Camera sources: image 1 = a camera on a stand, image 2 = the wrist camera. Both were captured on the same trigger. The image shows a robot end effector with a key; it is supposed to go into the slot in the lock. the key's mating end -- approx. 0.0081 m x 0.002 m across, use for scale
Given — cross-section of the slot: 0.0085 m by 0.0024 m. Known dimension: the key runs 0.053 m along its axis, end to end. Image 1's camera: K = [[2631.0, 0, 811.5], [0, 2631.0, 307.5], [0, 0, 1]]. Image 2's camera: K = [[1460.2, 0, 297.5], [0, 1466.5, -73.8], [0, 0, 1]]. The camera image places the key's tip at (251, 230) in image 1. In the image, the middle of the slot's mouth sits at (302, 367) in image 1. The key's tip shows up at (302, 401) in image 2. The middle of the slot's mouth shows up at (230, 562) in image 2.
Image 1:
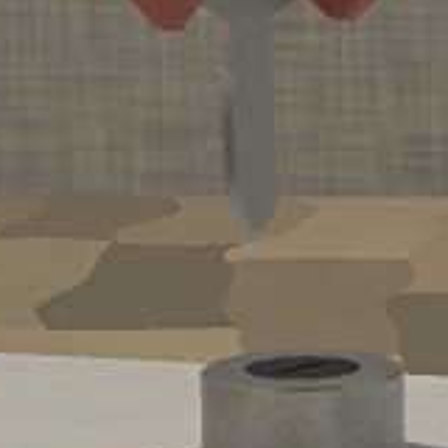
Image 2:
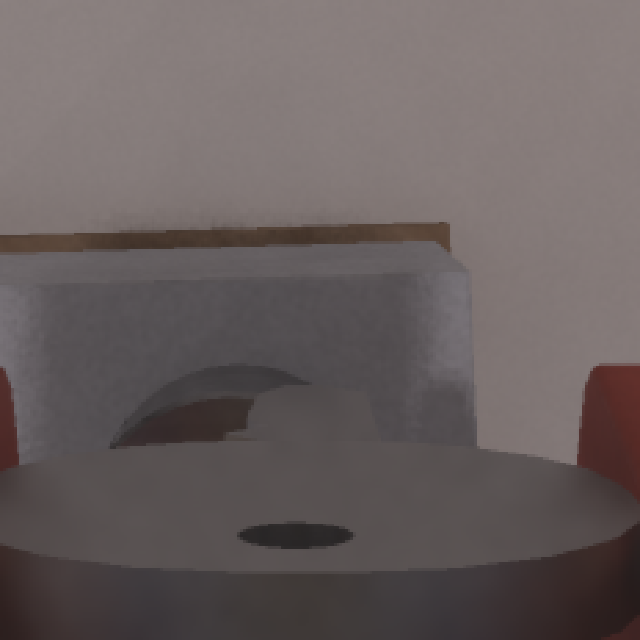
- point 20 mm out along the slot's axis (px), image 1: (299, 205)
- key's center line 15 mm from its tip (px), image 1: (245, 111)
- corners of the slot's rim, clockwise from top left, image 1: (270, 372), (319, 361), (334, 363), (285, 374)
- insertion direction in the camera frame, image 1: [-0.02, 0.98, 0.18]
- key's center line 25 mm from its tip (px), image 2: (300, 466)
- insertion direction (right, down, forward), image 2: [0.01, 0.14, 0.99]
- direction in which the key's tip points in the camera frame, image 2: [0.01, 0.19, 0.98]
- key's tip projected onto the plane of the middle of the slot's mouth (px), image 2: (303, 365)
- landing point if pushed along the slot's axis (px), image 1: (254, 346)

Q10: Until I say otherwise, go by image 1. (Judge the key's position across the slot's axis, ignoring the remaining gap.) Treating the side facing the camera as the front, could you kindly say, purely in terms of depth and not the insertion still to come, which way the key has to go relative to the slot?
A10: Toward the front

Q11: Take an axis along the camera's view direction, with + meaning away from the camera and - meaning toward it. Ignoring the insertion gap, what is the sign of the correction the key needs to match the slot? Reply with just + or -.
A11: -

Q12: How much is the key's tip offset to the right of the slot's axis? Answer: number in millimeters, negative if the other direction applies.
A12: -5.9

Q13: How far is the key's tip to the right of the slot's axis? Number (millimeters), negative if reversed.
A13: -5.9

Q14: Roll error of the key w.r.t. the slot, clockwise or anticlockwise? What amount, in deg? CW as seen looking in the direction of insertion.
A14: 2° clockwise

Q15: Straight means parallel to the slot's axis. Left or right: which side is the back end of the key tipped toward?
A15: Left

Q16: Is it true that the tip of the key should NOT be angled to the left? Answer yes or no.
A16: no

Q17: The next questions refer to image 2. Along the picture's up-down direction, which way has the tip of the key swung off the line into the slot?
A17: Downward

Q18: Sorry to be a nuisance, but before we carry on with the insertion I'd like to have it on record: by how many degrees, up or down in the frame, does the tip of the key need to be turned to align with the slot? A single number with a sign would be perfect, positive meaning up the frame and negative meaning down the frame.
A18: +3°
